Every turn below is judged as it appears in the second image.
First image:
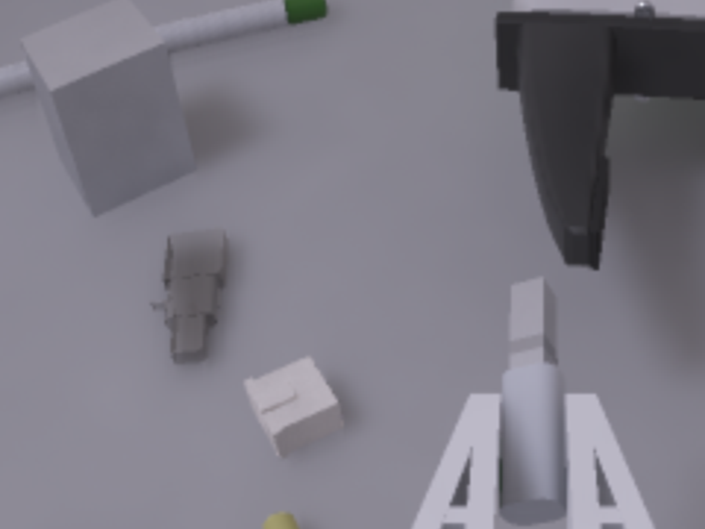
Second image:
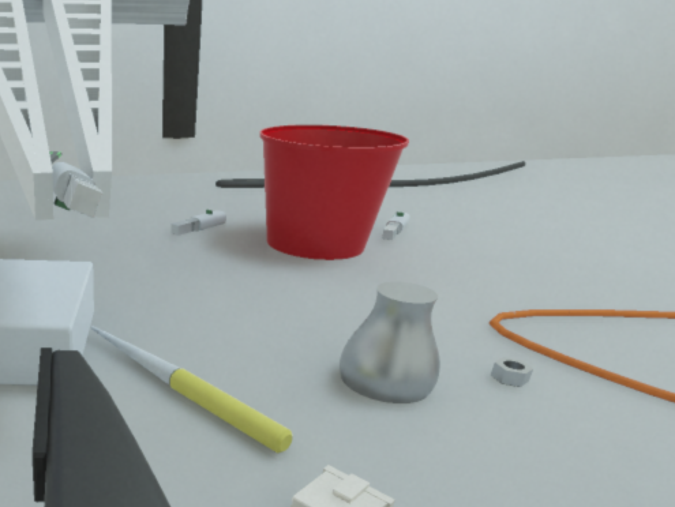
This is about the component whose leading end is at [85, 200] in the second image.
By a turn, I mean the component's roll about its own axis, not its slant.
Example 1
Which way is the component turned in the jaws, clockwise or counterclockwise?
Clockwise
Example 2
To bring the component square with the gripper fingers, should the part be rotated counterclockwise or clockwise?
Counterclockwise
